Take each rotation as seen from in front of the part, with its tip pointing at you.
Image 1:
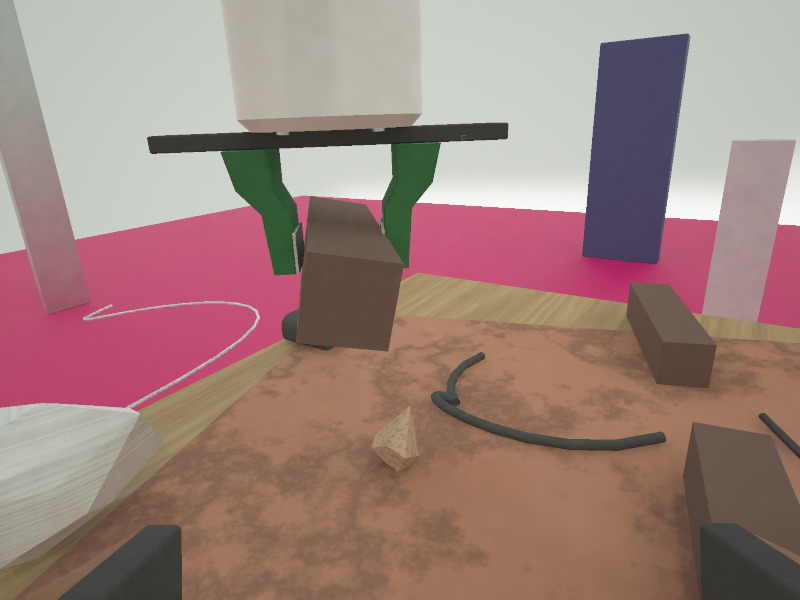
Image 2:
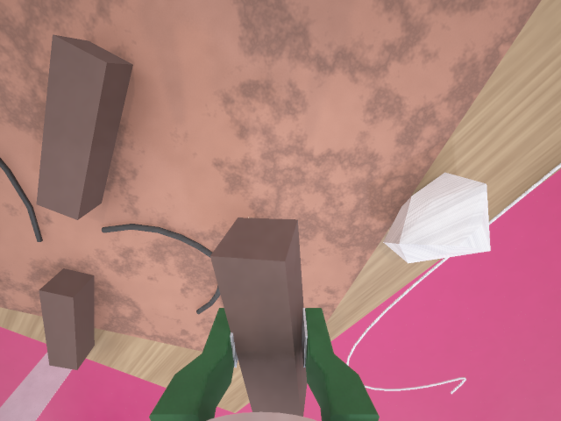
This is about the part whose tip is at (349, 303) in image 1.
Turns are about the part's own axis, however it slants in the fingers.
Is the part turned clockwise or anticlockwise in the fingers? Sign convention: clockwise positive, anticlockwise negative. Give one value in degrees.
12
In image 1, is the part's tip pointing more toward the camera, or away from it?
toward
